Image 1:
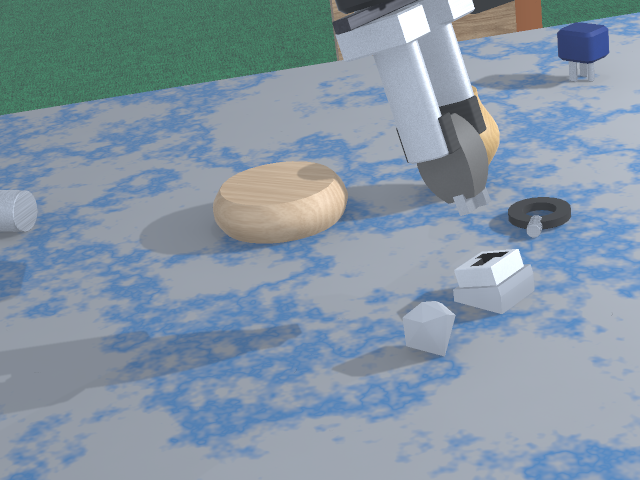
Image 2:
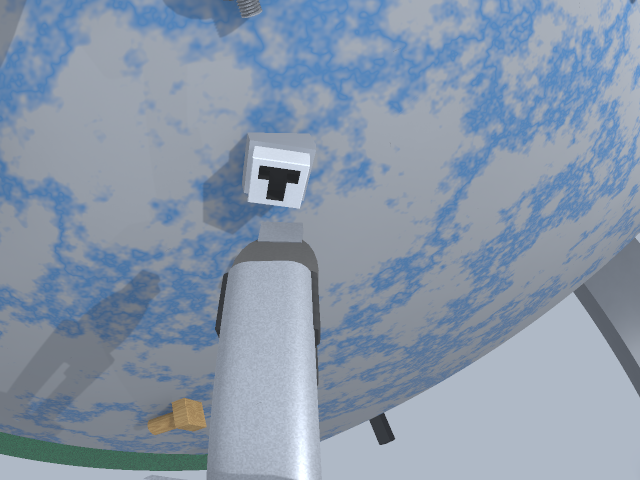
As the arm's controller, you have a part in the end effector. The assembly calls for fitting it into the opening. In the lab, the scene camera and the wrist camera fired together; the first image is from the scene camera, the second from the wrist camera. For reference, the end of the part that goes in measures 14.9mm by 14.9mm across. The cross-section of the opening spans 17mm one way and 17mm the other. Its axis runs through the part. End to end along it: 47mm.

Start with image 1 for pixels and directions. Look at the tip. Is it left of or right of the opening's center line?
right
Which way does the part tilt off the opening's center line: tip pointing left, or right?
right
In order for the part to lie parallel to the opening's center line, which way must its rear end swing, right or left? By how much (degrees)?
3° right
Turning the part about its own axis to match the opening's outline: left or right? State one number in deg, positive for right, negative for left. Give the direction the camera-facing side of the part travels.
-11
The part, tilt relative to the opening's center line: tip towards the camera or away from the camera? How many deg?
2° towards
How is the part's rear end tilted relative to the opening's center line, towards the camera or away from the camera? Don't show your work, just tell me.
away
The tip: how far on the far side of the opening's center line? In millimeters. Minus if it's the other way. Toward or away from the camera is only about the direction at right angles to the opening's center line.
-5.1
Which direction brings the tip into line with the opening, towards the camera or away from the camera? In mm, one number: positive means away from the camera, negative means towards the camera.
5.1
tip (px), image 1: [471, 209]
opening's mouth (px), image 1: [486, 259]
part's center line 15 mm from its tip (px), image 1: [460, 181]
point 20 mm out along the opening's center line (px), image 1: [473, 221]
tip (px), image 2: [283, 236]
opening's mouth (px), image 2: [277, 184]
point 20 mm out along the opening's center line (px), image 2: [274, 216]
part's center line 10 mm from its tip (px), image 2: [280, 256]
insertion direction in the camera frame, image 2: [-0.05, -0.71, 0.70]
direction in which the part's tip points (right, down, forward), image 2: [0.02, -0.71, 0.71]
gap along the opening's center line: 26.9 mm
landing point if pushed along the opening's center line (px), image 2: [285, 192]
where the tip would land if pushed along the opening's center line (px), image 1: [488, 261]
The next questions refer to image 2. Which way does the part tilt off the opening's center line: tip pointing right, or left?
right
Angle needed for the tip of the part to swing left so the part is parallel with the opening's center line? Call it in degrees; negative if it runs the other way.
4
